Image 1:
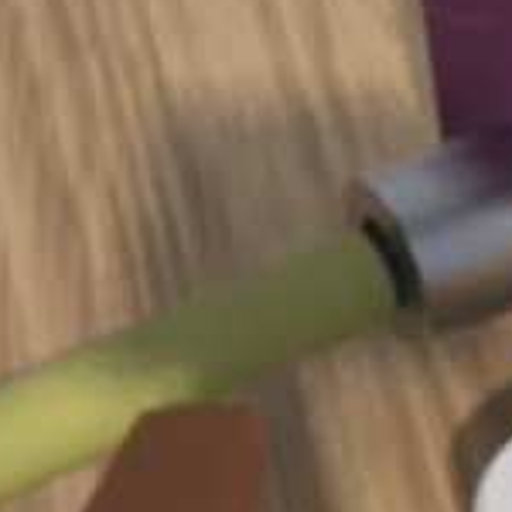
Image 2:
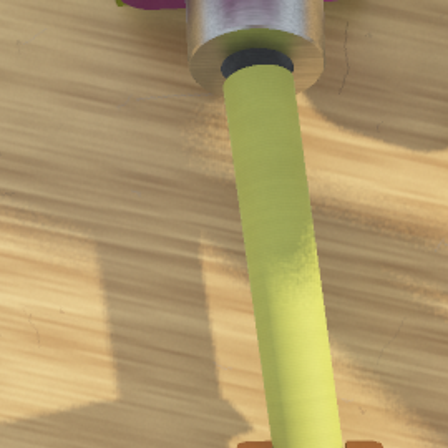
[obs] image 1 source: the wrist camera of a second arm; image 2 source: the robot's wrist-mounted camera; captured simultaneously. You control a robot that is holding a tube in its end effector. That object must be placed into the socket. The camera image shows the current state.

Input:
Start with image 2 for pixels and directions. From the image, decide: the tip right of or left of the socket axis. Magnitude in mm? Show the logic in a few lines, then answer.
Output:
Tip at (258, 84), socket at (257, 69)
Gap along the axis ≈ 2.4 mm
Pushed straight in, it lands at (258, 72)
Its miss has a component of 0.4 px right
Scale that way ≈ 5.02 px/mm
Offset = 0.4 / 5.02 = 0.1 mm
=> 0.1 mm right

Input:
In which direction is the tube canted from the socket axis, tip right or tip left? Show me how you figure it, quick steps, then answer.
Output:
Tip at (258, 84)
50 mm back along its center line: (292, 332)
If it were straight, that would be at (268, 334)
The difference has a component of 23.6 px right
At about 4.93 px/mm, that's 23.6 / 4.93 = 4.8 mm
Its tail end leans asin(4.8 / 50) = 6° that way, so its tip points left
=> Left

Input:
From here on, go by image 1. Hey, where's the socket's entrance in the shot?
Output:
(384, 263)

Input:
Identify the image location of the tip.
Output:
(370, 275)

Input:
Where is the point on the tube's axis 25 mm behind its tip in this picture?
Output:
(210, 347)

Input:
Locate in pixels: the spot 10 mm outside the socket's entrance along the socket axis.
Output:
(319, 287)

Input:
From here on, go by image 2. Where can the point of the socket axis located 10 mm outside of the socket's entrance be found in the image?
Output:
(259, 120)

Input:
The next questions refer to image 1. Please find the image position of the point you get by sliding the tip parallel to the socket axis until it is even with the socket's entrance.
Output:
(385, 269)

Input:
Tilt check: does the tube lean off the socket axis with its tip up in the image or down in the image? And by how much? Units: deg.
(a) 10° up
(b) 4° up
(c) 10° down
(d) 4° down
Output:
b
